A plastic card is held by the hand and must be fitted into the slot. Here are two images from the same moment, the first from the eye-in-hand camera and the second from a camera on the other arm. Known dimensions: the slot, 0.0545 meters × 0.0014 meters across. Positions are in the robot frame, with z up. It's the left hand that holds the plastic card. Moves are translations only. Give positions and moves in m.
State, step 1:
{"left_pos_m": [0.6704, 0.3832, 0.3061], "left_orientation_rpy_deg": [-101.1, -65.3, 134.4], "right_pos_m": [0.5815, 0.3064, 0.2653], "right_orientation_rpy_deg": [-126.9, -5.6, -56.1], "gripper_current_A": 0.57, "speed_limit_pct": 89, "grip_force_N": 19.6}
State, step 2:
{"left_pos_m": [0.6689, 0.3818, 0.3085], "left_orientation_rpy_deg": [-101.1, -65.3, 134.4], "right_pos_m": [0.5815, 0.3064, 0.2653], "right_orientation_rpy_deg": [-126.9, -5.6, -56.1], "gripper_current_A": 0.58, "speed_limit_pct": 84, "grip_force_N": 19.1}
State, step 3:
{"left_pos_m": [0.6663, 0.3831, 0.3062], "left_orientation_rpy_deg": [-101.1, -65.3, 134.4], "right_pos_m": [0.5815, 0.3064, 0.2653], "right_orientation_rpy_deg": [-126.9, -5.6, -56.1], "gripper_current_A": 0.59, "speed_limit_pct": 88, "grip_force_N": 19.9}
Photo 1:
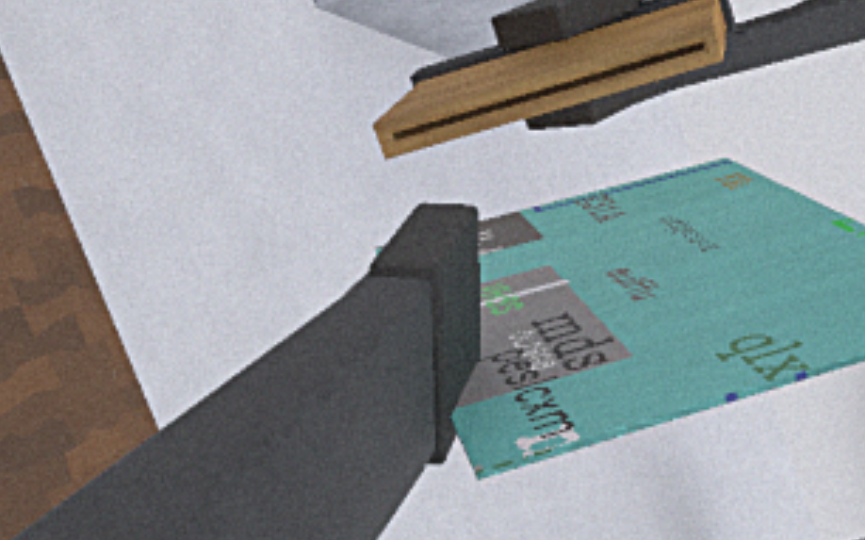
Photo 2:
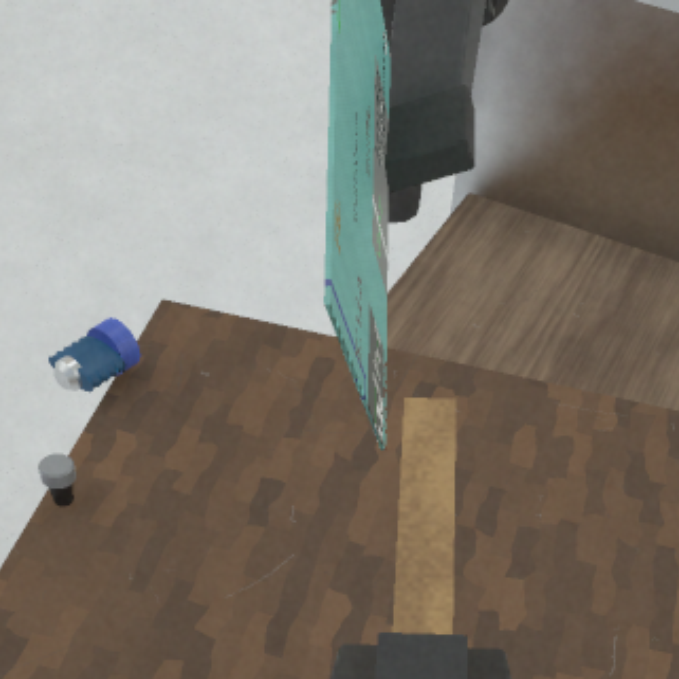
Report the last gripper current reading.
0.59 A
